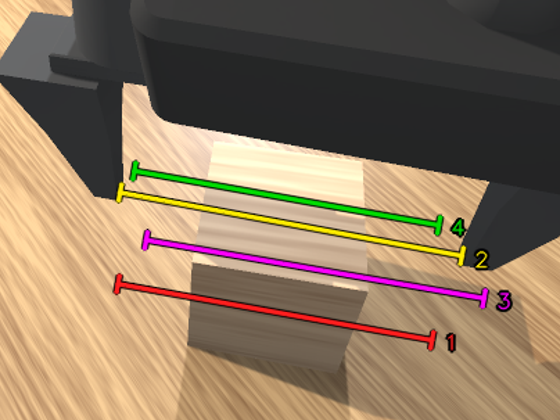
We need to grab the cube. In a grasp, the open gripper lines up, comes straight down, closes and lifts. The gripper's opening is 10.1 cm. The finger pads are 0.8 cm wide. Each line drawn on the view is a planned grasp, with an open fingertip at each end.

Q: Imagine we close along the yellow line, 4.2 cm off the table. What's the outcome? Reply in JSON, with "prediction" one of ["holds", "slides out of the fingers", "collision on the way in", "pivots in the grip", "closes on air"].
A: {"prediction": "holds"}
